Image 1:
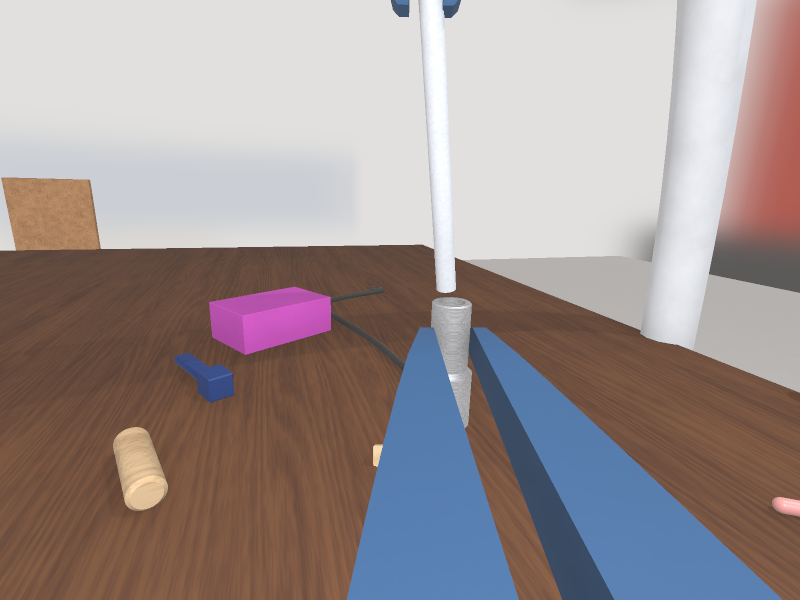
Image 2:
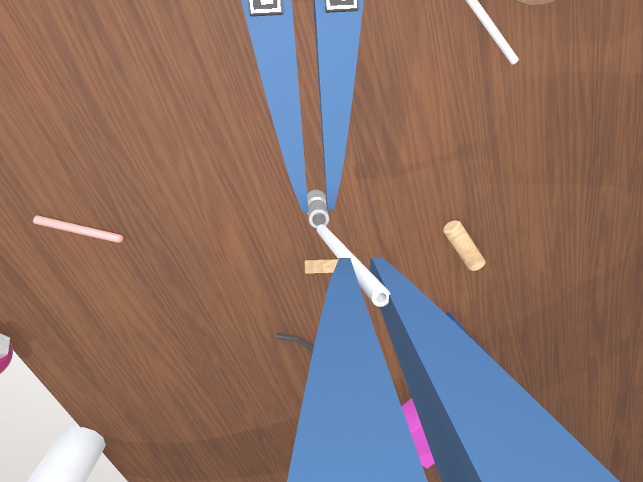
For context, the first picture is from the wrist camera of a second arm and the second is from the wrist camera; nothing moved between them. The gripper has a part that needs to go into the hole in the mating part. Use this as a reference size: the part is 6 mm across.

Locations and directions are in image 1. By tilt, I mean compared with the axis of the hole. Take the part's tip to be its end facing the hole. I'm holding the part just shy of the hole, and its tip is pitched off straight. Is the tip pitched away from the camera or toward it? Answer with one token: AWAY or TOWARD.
AWAY

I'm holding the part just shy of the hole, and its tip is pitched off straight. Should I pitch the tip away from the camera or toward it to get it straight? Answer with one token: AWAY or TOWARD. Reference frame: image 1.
TOWARD

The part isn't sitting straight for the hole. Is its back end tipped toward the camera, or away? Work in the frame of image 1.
Toward

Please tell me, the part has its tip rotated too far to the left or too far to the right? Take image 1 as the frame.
Too far to the right.

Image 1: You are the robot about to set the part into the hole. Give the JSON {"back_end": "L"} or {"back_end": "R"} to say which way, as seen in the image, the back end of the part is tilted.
{"back_end": "L"}

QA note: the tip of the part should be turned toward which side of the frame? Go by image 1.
Left

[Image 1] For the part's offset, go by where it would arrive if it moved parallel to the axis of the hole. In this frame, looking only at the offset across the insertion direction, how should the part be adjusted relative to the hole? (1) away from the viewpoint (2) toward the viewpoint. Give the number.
2

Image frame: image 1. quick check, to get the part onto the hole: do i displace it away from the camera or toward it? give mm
toward the camera, 5.1 mm

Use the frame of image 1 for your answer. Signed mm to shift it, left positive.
-2.0 mm

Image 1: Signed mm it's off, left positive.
2.0 mm
